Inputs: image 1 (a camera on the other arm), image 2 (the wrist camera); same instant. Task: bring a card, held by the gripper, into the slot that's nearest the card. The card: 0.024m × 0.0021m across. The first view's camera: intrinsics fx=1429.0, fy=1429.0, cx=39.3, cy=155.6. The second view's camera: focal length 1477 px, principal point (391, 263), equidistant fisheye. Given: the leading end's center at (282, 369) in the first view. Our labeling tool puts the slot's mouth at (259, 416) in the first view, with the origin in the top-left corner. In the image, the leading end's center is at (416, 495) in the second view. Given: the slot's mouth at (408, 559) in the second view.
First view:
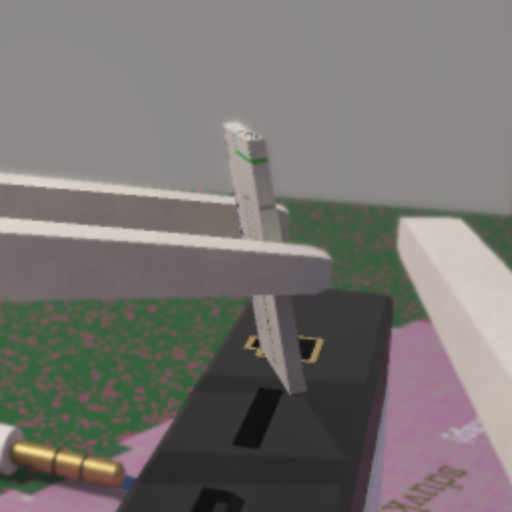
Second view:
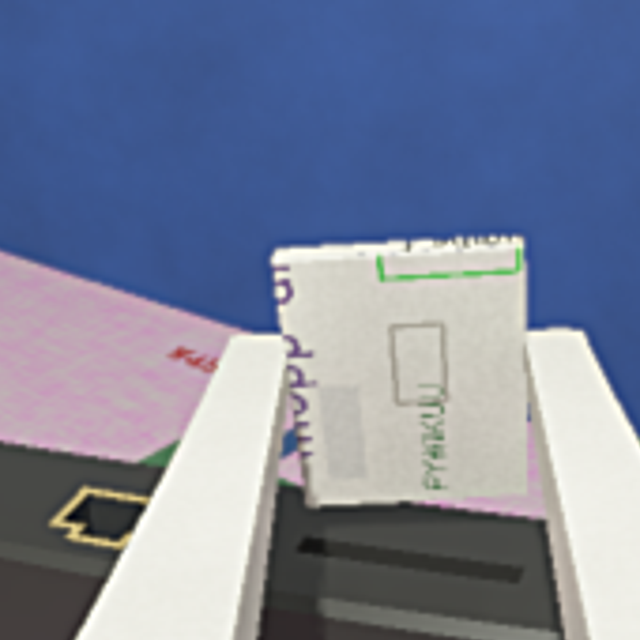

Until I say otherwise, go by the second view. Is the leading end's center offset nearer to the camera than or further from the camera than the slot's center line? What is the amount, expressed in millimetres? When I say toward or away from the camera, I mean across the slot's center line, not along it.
Further, 2.4 mm

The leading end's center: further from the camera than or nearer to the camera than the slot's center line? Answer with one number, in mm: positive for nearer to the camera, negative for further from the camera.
-2.4

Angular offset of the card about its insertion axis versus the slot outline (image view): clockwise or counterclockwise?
counterclockwise

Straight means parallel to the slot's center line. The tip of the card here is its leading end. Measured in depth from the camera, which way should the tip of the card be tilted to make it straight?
Toward the camera

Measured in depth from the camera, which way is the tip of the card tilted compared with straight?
Away from the camera

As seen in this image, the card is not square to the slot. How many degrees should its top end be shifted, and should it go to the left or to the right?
2.7 degrees, to the right

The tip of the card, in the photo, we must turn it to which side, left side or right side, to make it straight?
left
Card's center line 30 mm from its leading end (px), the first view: (245, 145)
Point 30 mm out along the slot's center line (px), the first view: (274, 192)
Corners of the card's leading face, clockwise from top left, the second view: (306, 494), (526, 482), (527, 495), (306, 507)
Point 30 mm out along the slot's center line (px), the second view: (404, 306)
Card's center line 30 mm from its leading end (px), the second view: (399, 265)
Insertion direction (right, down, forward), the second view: [0.02, 0.94, 0.35]
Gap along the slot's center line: 6.8 mm
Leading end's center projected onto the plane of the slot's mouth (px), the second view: (417, 548)
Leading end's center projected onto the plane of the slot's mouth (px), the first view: (278, 419)

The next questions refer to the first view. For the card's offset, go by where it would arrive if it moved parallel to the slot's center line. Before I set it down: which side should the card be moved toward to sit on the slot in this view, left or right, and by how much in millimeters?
Left, 2.6 millimeters

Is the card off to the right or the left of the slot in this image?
The right
